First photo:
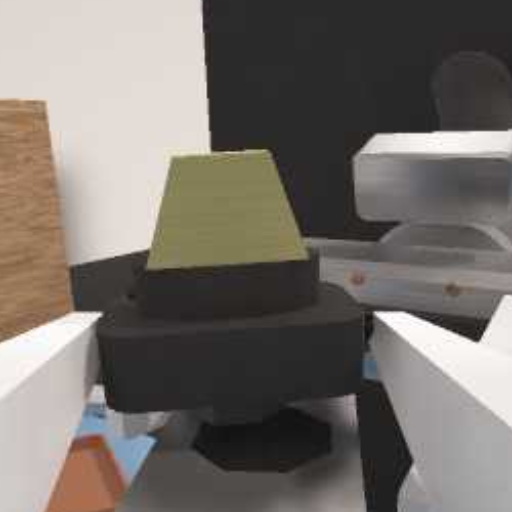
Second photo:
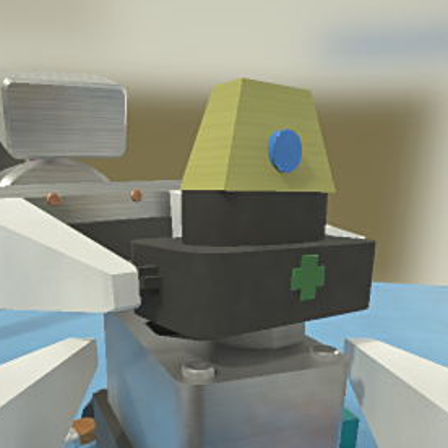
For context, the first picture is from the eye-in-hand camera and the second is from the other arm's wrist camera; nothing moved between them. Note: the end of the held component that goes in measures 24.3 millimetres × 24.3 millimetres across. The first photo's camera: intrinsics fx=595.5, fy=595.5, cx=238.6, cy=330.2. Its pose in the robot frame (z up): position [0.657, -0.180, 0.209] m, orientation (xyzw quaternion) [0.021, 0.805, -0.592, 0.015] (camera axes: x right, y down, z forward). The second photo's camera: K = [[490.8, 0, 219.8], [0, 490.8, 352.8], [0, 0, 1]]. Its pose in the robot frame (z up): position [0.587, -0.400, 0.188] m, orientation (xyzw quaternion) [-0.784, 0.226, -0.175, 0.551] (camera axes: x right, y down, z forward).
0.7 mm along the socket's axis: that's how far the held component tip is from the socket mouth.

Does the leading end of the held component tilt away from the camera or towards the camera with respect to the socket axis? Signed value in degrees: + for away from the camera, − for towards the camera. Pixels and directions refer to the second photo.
-1
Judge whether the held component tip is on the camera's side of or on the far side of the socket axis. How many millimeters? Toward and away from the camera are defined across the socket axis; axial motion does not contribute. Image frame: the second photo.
11 mm to the camera's side
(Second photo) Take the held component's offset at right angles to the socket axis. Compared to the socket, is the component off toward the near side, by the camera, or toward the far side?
Toward the near side, 11 mm.
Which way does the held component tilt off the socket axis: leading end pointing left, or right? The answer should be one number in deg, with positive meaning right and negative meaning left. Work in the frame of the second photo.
1
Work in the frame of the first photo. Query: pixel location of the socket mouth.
[263, 435]
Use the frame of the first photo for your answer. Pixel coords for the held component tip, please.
[234, 400]
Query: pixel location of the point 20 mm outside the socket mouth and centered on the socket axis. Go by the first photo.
[259, 343]
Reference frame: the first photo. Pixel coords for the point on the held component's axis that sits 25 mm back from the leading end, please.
[228, 296]
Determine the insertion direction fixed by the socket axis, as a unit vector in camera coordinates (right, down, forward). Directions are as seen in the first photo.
[0.05, 0.95, 0.30]
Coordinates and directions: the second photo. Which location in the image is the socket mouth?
[200, 324]
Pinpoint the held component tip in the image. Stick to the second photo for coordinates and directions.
[254, 334]
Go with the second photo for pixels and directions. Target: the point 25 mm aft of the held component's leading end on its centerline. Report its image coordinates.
[258, 231]
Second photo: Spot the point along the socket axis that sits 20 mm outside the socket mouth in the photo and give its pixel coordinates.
[201, 249]
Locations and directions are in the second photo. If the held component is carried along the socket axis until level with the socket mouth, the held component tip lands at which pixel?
[254, 337]
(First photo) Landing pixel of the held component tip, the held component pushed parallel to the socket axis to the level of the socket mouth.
[234, 403]
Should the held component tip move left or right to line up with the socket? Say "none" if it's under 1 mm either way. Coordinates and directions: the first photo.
right
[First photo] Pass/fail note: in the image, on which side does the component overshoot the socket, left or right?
Left
